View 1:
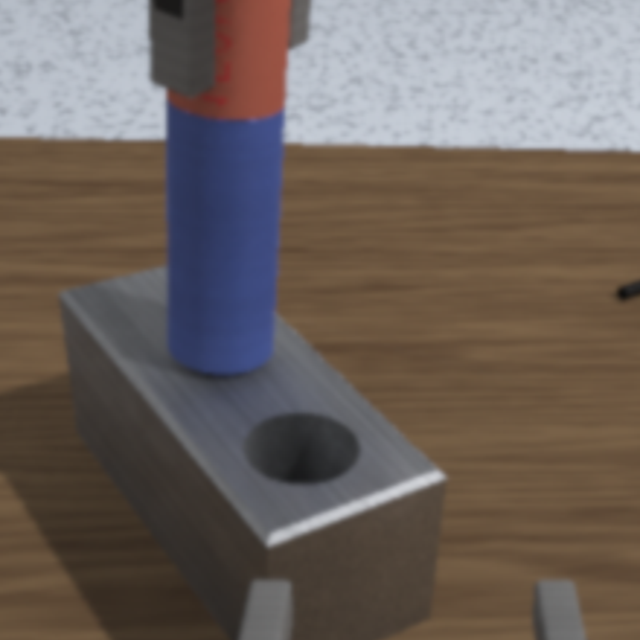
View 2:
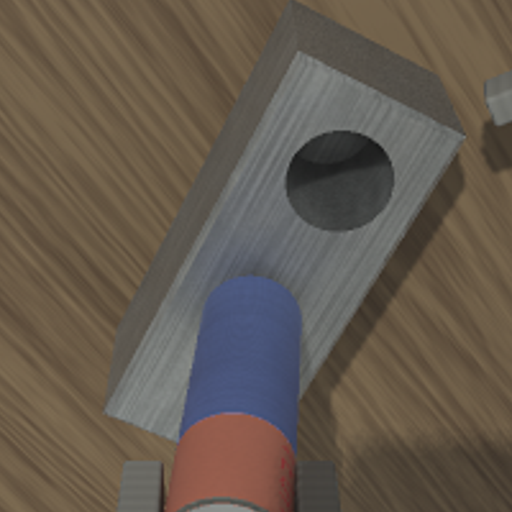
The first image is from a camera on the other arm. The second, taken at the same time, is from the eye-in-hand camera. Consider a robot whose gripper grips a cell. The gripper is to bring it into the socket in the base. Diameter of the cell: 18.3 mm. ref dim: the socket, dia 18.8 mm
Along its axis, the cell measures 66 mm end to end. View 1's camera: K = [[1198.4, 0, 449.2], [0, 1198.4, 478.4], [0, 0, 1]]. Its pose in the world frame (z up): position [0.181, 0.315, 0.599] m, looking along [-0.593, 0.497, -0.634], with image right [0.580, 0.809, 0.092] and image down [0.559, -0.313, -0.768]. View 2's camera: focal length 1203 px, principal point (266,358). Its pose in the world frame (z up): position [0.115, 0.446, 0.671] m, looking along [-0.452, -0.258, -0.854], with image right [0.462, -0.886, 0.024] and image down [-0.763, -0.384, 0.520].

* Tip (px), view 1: (221,348)
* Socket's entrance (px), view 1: (302,447)
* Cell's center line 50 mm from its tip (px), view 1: (226,62)
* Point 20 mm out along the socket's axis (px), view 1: (303,343)
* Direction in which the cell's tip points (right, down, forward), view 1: [-0.13, 0.80, 0.58]
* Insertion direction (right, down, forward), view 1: [-0.09, 0.77, 0.63]
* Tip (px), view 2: (251,319)
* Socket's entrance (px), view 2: (339,182)
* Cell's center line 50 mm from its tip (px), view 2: (232,485)
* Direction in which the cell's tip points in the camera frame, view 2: [0.05, -0.52, 0.86]
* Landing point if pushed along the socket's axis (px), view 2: (251,317)
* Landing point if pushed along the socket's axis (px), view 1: (221,351)
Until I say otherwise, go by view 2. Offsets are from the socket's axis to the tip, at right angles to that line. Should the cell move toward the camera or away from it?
toward
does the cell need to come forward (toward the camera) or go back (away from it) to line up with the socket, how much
forward, 24.7 mm
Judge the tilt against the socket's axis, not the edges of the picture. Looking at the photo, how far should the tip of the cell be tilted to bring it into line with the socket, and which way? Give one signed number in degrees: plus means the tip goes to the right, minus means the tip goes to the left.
-4°
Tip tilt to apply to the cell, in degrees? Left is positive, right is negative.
+4°
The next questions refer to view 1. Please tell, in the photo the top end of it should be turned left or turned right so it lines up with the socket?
left
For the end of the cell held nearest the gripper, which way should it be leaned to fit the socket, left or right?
left
